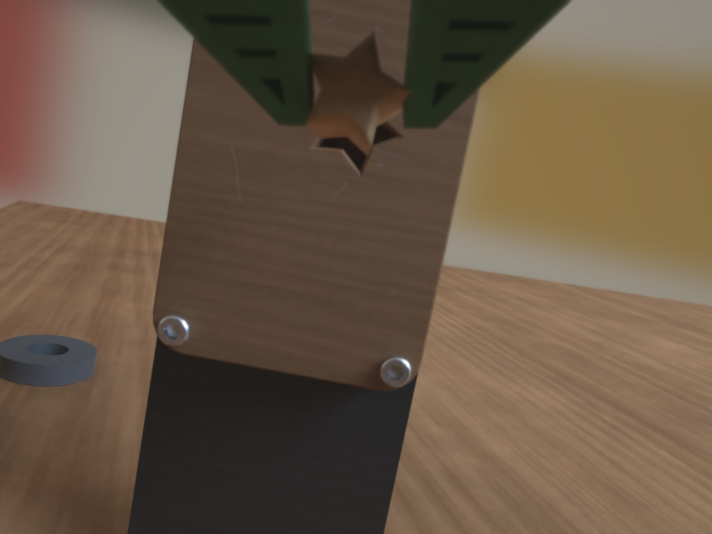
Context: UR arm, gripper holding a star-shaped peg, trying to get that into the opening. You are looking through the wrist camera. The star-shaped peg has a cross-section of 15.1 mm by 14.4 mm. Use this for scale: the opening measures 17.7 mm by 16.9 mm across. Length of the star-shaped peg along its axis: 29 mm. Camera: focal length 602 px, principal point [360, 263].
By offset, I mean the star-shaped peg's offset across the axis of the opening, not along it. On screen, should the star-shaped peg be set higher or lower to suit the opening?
lower
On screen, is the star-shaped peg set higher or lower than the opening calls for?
higher
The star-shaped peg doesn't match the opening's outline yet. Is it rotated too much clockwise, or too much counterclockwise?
It's rotated too much counterclockwise.
